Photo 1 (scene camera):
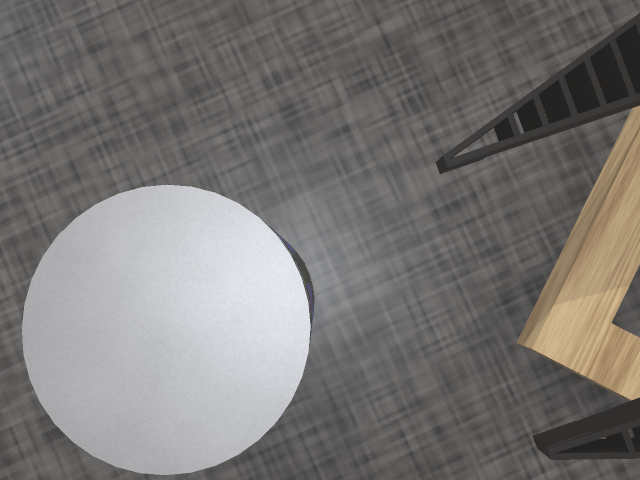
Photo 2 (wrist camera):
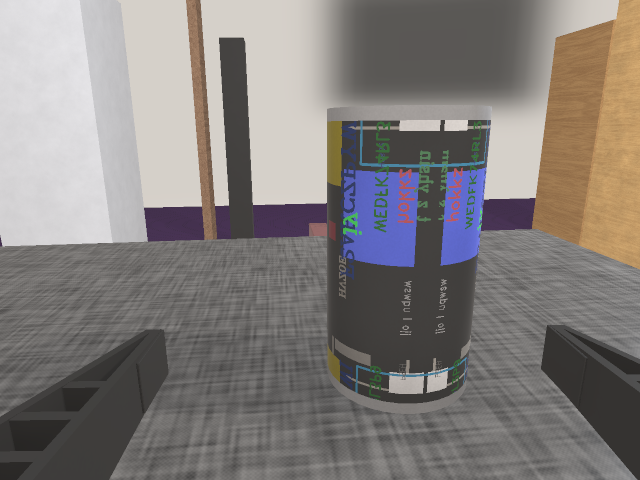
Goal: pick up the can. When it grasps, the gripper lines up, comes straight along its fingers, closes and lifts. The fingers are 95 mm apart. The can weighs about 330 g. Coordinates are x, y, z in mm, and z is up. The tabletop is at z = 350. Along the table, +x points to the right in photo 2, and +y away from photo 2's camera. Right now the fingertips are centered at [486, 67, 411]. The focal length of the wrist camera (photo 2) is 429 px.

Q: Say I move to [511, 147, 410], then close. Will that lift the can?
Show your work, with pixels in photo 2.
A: Open fingertips: [288, 258] and [507, 256]
Their height above the table: 60 mm
Way in: clear.
The fingers overlap it by 25 mm from their tips.
Width at the pads: 63 mm
Once gripped, the pads press on it about 15° from head-on.
Weight: about 330 g
Center of mass: [400, 249]
The pads can hold that.
Answer: Yes.

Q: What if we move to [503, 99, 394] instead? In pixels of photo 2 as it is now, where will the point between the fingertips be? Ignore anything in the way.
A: [399, 347]

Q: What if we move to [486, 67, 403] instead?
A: [355, 378]

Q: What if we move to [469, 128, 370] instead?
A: [301, 363]
